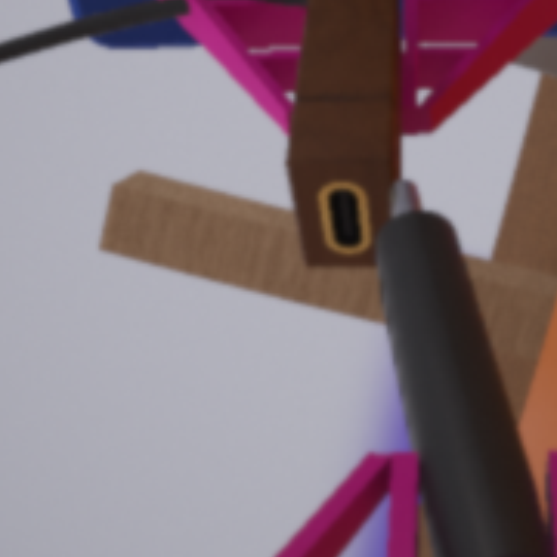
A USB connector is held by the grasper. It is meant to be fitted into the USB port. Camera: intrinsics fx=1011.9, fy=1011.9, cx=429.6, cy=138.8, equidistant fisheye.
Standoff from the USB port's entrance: 3.2 mm
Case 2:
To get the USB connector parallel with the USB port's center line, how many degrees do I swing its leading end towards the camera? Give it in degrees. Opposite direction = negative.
14
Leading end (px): (405,216)
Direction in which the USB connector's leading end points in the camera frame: [-0.16, -0.51, 0.85]
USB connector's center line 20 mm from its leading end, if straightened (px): (403,406)
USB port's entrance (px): (345,218)
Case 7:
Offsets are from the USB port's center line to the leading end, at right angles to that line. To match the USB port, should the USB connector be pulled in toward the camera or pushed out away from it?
Pushed out
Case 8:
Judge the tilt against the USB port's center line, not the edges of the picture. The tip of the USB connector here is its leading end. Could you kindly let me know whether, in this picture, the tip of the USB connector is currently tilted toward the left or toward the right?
The tip is tilted toward the left.
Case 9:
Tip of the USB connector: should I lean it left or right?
Right.
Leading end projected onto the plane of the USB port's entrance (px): (405,190)
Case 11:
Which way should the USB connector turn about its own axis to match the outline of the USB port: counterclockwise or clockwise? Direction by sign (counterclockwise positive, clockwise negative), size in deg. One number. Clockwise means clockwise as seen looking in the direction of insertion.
0
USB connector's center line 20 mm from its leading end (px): (443,367)
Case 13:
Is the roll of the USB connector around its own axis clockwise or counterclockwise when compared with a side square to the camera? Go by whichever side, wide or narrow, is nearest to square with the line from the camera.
Clockwise
